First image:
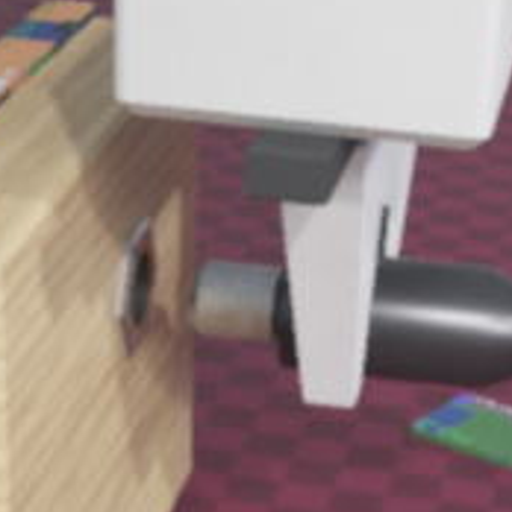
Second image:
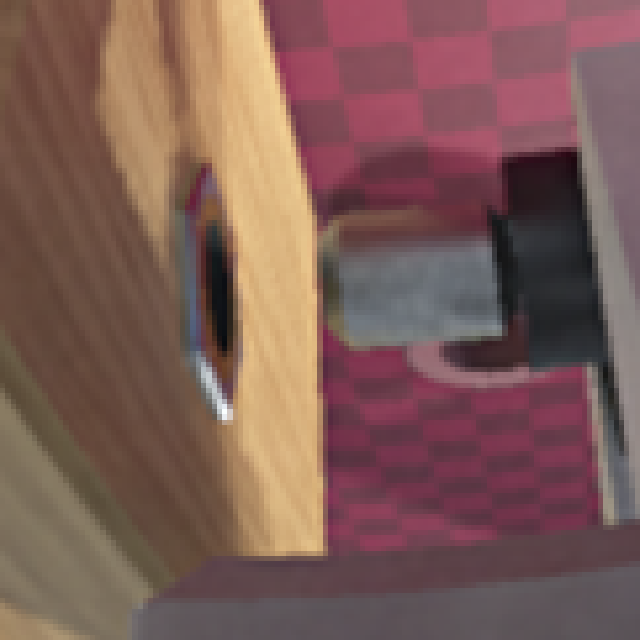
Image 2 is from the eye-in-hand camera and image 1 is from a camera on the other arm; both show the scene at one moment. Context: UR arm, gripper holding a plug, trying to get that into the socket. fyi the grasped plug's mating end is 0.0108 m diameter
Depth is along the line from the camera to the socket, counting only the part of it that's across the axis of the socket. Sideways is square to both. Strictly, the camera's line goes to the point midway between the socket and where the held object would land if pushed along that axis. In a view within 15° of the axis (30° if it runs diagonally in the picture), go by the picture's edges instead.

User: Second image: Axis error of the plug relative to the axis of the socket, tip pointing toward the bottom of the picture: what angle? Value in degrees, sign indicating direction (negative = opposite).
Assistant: 0
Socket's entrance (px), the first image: [141, 289]
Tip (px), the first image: [194, 296]
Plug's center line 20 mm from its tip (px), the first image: [329, 311]
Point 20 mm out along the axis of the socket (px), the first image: [275, 304]
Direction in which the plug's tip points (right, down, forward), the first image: [-0.99, -0.13, 0.11]
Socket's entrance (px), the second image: [219, 289]
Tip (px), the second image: [325, 282]
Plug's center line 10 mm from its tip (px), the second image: [460, 271]
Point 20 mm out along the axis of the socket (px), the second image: [488, 268]
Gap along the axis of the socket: 7.9 mm
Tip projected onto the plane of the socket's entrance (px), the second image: [219, 288]
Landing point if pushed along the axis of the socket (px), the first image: [141, 289]
